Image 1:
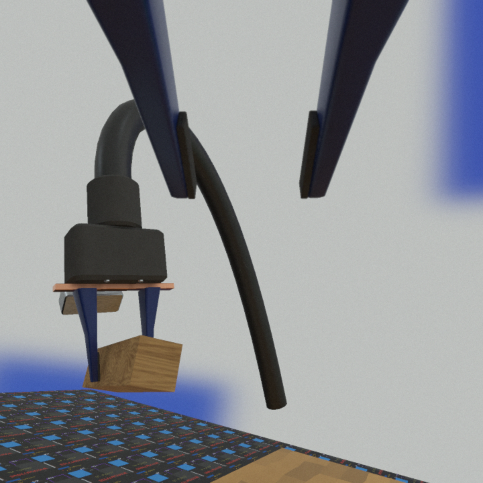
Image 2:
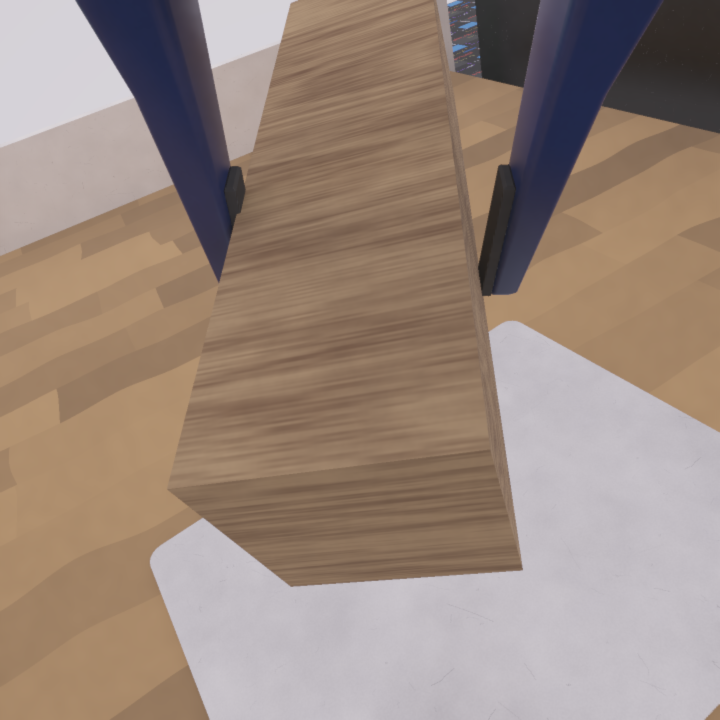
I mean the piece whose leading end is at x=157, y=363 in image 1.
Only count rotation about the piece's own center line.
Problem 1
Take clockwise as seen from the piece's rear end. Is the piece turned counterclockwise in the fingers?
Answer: yes
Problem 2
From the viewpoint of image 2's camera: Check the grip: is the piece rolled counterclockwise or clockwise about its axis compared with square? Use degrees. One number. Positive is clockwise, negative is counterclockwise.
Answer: -17
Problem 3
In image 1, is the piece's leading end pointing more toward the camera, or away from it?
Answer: toward
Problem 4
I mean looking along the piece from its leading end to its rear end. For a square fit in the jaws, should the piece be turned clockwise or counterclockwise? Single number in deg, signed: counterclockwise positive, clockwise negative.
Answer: 17
